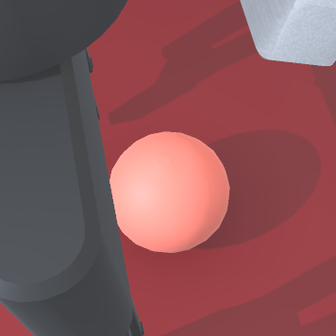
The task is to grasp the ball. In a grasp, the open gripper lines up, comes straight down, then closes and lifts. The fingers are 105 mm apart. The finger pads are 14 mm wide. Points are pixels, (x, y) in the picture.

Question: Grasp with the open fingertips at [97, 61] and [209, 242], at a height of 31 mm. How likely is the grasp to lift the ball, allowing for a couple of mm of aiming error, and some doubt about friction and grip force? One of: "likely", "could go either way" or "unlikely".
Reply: could go either way
